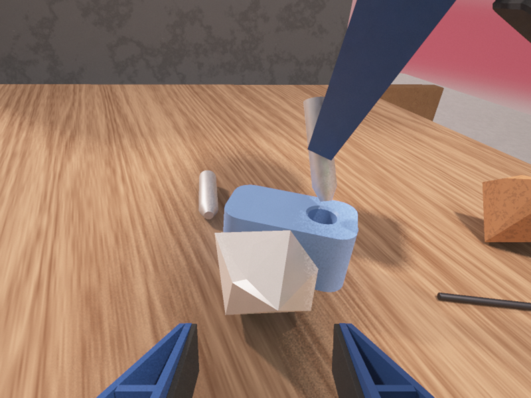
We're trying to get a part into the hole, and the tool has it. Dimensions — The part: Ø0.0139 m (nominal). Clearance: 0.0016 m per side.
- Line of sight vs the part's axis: 89 degrees
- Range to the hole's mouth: 21.2 cm
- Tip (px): (326, 201)

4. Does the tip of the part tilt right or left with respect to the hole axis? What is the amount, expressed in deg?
18 degrees right
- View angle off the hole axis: 59 degrees
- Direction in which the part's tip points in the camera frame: [0.10, 0.99, -0.01]
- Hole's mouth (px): (323, 214)
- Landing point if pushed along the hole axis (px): (322, 216)

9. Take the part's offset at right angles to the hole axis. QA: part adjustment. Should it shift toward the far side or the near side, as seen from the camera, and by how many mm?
Far side, 2.0 mm

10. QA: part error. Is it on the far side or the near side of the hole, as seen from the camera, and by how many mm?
Near side, 2.0 mm

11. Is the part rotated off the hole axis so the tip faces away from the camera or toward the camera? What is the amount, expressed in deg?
28 degrees toward
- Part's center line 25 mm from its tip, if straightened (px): (334, 160)
